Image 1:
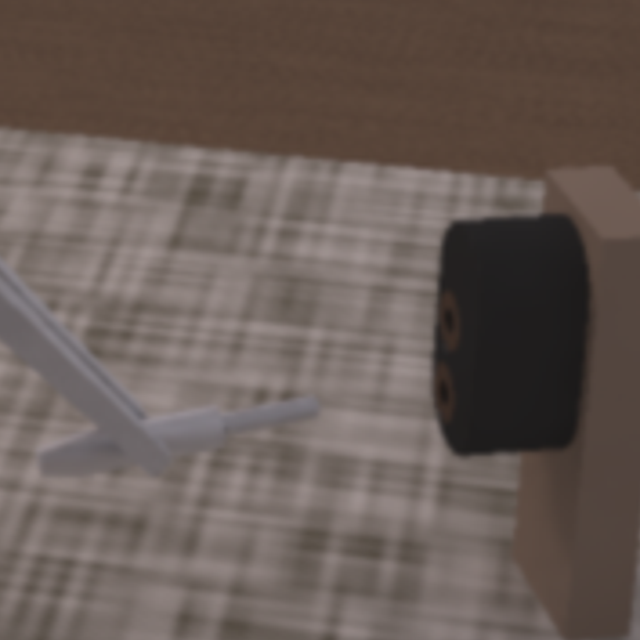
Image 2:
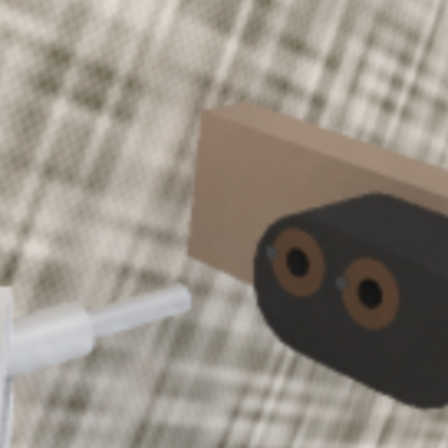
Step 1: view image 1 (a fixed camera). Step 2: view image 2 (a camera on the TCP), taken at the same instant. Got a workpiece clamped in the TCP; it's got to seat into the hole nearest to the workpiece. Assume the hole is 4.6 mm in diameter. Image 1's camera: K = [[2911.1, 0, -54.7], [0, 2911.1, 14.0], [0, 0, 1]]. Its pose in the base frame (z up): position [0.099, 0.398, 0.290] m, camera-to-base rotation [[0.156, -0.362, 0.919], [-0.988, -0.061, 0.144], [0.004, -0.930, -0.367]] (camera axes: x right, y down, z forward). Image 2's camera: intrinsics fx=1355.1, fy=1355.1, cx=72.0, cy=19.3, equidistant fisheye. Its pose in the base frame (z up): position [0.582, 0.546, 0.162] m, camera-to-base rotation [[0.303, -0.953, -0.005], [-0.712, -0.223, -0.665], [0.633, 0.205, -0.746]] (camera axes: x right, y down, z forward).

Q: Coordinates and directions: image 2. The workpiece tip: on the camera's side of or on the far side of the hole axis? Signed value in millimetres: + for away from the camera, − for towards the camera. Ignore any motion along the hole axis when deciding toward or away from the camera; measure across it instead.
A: 0.7
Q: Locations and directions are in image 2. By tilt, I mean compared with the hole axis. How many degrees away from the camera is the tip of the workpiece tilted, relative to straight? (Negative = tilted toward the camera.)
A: -7°
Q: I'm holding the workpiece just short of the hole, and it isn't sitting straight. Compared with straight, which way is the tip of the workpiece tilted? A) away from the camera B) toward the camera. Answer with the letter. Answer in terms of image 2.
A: B
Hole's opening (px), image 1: (444, 392)
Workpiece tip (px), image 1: (317, 406)
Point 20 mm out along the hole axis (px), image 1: (333, 400)
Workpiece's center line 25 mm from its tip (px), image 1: (180, 434)
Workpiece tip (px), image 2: (185, 296)
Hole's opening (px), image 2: (297, 262)
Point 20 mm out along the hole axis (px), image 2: (203, 291)
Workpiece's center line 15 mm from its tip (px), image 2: (96, 323)
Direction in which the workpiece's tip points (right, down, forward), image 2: [0.83, -0.12, 0.54]
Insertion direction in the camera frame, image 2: [0.77, -0.08, 0.63]
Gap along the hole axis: 22.9 mm
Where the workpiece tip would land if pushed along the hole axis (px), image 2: (294, 263)
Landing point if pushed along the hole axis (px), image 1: (444, 396)
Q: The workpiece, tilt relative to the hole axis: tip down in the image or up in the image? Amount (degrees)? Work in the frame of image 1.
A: 7° up
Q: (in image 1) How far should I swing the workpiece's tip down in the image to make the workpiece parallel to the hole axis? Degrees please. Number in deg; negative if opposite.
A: 7
